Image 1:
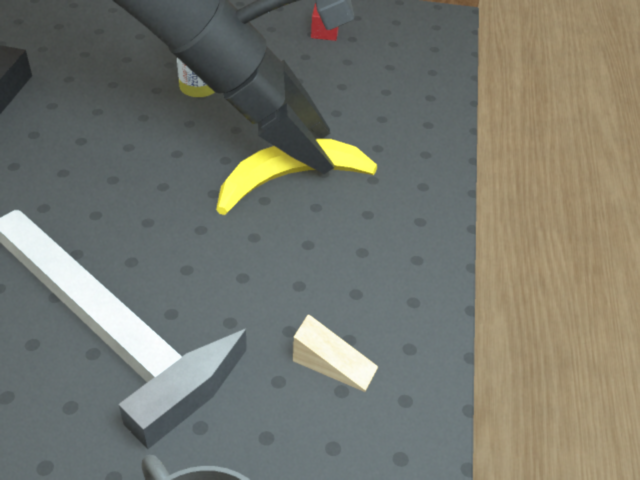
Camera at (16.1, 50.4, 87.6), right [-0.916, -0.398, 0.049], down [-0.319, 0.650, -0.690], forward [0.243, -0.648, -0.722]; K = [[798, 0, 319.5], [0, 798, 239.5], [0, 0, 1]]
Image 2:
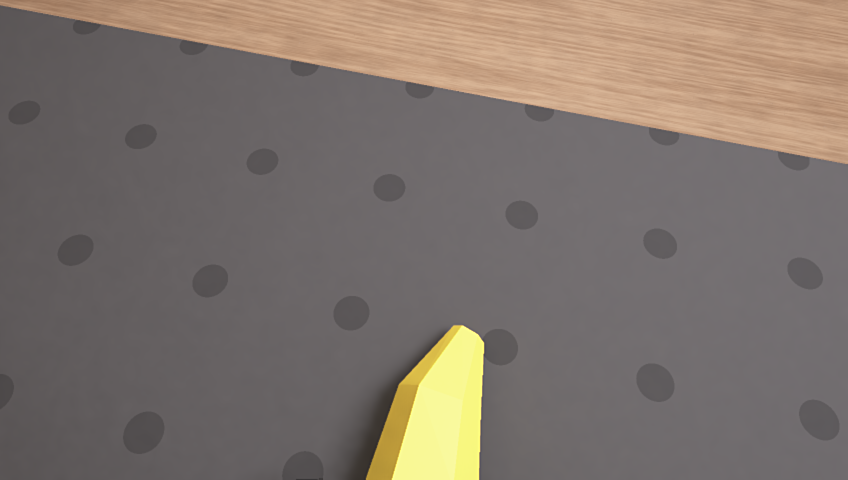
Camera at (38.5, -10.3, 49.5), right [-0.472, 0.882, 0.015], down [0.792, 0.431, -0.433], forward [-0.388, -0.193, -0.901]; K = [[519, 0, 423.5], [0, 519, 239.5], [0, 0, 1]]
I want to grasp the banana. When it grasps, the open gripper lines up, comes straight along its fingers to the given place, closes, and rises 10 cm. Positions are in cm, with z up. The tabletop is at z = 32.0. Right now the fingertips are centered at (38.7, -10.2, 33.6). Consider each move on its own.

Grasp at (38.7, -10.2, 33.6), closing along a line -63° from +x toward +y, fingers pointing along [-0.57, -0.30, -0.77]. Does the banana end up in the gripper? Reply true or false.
true

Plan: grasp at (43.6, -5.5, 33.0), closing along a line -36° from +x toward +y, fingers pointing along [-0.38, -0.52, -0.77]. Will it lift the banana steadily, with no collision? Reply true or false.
true

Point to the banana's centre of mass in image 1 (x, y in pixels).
(289, 164)

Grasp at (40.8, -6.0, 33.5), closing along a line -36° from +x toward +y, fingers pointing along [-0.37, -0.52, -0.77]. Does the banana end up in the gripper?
No

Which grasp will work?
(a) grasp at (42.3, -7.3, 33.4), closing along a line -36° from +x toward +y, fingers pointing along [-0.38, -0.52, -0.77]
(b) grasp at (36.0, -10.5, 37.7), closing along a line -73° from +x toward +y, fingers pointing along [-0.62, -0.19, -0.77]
(a)

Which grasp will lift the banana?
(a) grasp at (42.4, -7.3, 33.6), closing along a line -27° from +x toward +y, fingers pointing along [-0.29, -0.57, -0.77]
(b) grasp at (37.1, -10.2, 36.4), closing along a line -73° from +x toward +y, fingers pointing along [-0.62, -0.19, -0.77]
(a)
